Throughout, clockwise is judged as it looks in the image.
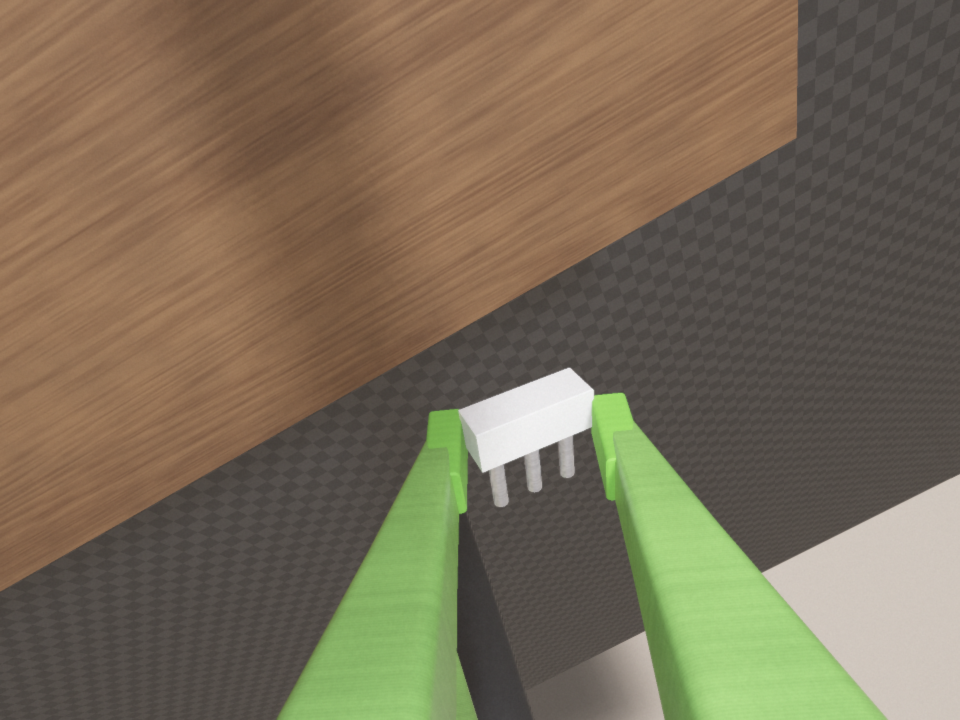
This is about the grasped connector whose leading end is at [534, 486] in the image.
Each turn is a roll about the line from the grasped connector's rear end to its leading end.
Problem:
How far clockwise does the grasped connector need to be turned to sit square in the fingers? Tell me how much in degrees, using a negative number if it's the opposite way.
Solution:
24

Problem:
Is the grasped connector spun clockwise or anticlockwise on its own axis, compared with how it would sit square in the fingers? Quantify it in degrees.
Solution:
anticlockwise, 24°
